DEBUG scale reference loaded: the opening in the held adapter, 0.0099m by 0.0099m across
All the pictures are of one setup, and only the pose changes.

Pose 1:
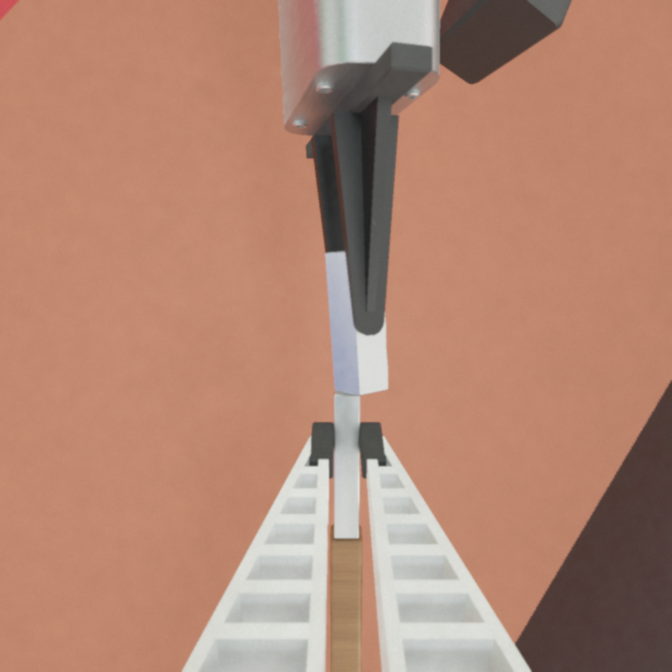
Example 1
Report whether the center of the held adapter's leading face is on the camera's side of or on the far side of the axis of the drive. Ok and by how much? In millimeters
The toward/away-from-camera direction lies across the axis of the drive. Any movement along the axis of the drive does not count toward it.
far side, 0.8 mm
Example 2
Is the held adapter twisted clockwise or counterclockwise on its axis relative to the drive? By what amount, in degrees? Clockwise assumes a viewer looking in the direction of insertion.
counterclockwise, 23°
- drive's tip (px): (346, 390)

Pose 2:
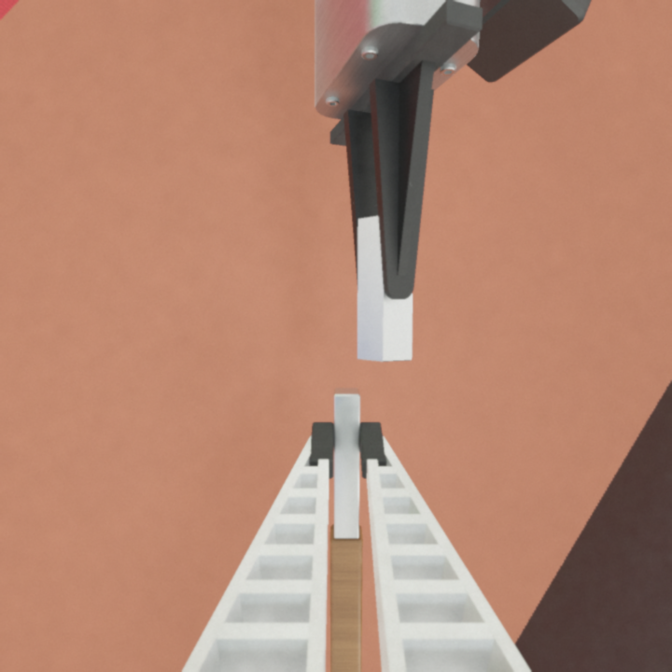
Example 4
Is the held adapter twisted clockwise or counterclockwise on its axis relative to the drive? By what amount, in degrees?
counterclockwise, 19°
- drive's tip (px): (346, 390)

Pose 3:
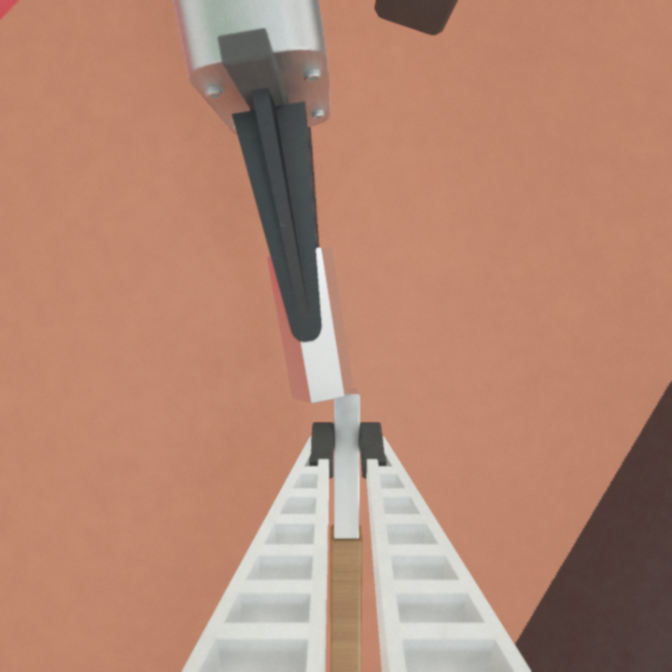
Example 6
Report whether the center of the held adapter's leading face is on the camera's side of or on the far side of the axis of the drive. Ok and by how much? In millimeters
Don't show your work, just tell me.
camera's side, 8.2 mm
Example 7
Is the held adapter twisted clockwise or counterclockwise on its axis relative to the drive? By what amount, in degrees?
counterclockwise, 11°
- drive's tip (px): (346, 390)

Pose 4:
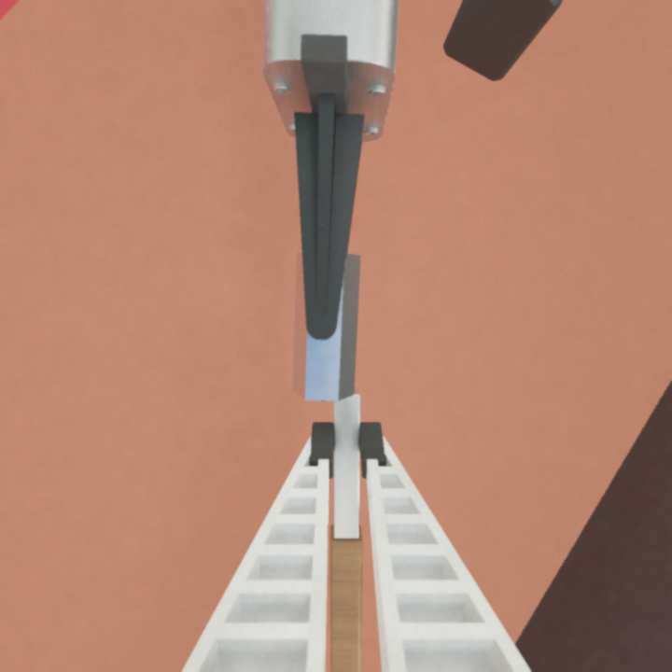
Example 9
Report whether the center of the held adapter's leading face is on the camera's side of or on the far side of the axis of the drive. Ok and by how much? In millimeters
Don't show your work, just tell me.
camera's side, 6.7 mm
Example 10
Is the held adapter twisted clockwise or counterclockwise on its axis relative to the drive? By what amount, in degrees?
clockwise, 2°
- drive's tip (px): (346, 390)

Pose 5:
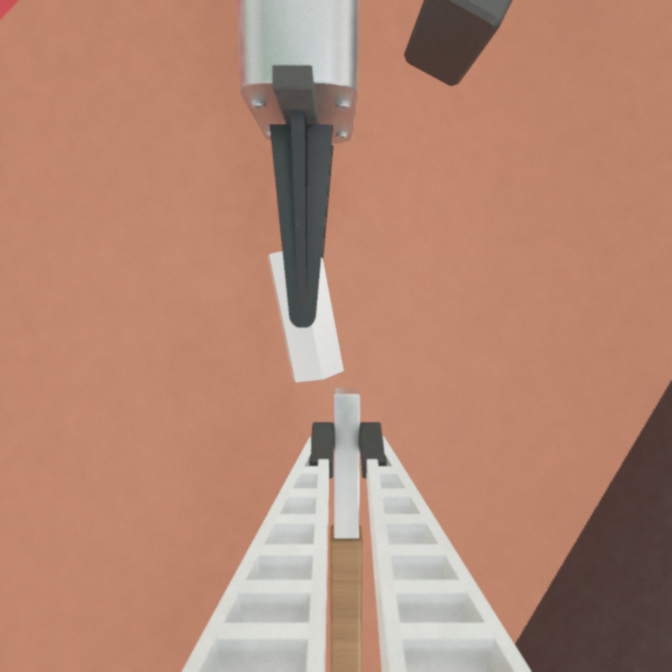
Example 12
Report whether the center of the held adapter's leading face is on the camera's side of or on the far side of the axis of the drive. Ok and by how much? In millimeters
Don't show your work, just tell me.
far side, 12.6 mm
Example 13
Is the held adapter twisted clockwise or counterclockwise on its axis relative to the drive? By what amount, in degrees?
clockwise, 17°
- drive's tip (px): (346, 390)

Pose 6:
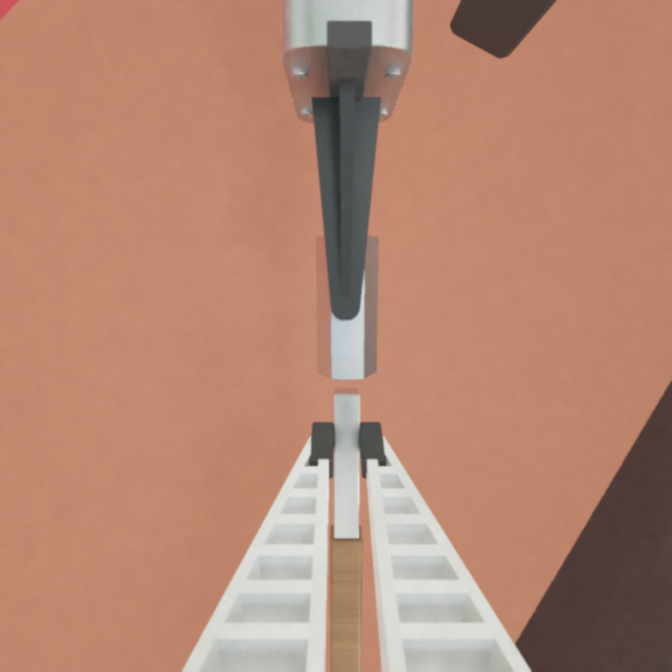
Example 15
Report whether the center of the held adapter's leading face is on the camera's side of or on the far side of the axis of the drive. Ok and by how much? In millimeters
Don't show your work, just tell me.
0.0 mm
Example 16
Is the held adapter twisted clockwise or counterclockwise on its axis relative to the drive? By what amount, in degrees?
0°
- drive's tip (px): (346, 390)

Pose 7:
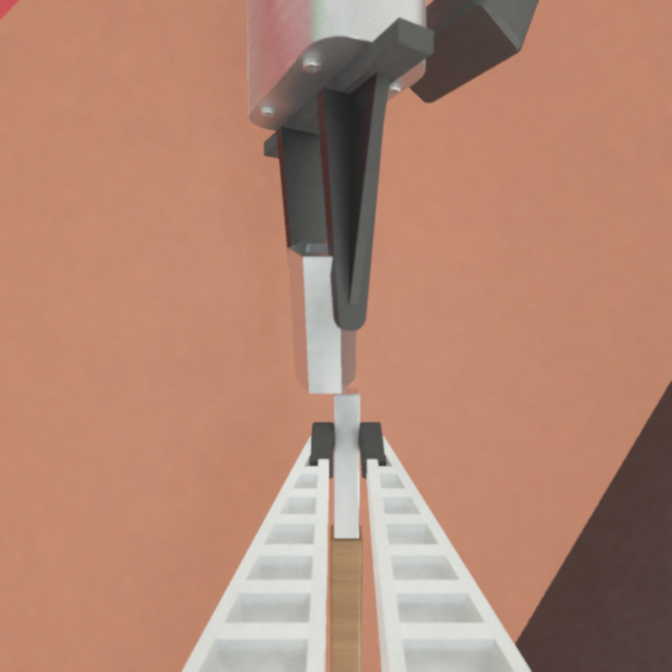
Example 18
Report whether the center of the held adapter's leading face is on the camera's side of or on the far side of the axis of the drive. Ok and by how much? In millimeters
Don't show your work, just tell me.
camera's side, 1.0 mm
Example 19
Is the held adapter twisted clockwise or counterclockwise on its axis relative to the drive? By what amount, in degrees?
0°
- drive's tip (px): (346, 390)
